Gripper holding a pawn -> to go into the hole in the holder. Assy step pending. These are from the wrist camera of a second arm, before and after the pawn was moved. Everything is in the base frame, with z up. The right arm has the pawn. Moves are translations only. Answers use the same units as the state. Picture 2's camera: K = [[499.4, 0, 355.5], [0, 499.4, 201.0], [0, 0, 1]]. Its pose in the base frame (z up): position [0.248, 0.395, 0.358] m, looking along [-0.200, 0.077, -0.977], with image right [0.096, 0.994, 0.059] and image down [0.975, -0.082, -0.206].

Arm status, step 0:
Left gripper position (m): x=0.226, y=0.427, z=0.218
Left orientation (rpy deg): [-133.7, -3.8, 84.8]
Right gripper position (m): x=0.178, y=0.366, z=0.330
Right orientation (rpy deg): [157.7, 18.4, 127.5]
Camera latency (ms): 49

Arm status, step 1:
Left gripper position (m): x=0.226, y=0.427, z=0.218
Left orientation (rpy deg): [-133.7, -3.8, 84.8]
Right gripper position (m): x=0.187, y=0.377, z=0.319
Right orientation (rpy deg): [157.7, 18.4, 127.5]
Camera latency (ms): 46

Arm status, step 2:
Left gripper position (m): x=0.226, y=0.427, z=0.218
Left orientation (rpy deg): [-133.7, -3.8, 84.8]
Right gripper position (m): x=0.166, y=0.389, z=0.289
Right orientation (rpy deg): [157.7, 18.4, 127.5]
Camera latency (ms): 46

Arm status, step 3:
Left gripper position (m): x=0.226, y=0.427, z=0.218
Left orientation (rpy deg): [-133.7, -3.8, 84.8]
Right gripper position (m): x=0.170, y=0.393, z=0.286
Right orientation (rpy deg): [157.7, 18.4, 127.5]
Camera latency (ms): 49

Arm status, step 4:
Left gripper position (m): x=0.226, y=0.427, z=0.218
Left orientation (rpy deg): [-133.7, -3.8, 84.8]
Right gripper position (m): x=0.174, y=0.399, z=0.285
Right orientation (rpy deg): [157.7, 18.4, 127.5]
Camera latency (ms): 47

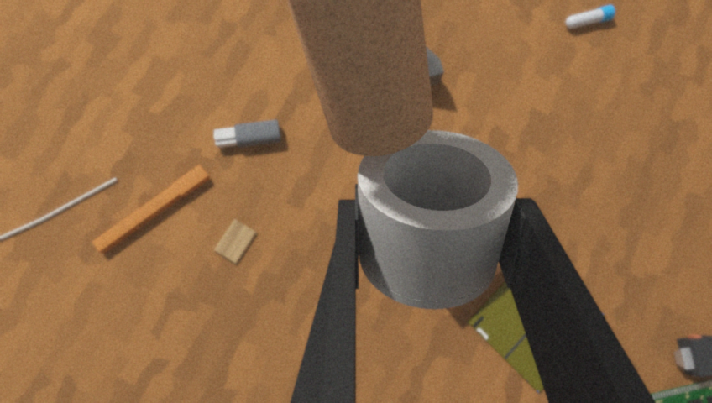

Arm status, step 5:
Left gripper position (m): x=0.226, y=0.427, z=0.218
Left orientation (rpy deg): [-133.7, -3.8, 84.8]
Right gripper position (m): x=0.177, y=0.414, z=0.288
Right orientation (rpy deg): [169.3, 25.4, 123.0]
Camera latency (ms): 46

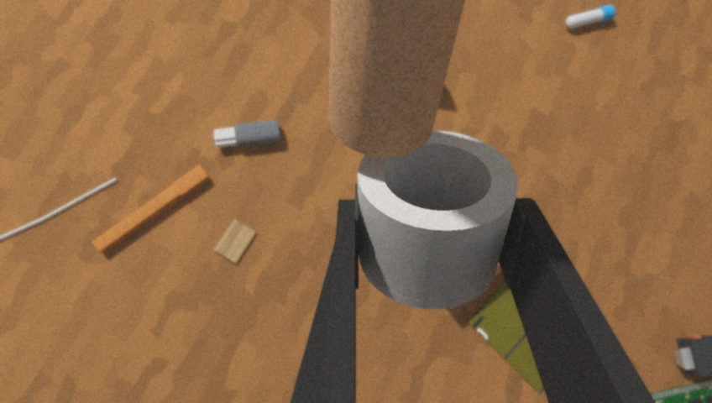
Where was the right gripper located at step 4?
x=0.174, y=0.399, z=0.285
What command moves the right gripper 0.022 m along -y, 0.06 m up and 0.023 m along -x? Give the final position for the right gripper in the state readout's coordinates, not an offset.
x=0.154, y=0.392, z=0.348
